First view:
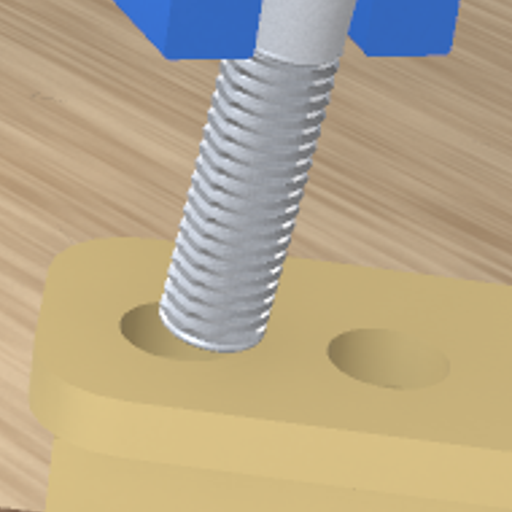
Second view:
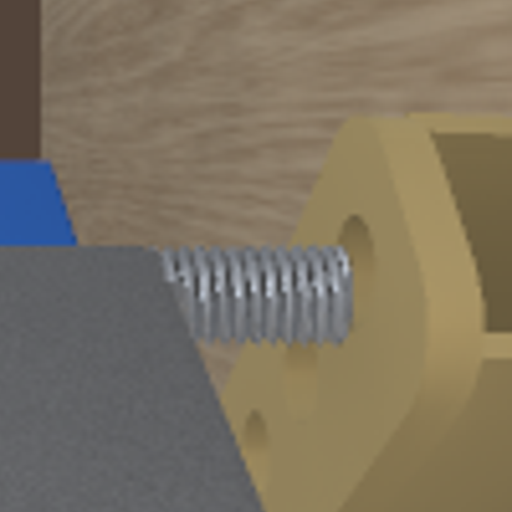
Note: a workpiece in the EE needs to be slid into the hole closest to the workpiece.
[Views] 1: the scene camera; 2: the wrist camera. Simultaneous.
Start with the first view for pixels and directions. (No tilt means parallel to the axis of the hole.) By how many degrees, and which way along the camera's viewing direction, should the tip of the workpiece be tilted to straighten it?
3.6° toward the camera

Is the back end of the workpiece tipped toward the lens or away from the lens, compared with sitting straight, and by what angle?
Toward the lens, 3.6°

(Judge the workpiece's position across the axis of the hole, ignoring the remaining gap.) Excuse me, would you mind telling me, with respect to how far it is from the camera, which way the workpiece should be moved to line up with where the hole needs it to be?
Nearer the camera

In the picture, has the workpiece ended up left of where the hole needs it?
No

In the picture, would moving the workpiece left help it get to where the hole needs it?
Yes

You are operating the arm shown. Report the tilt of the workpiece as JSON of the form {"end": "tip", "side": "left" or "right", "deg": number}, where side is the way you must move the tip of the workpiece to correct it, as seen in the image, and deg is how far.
{"end": "tip", "side": "right", "deg": 5.8}

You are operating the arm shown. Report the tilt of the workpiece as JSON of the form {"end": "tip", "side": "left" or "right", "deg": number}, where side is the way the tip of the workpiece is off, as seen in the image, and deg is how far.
{"end": "tip", "side": "left", "deg": 5.8}
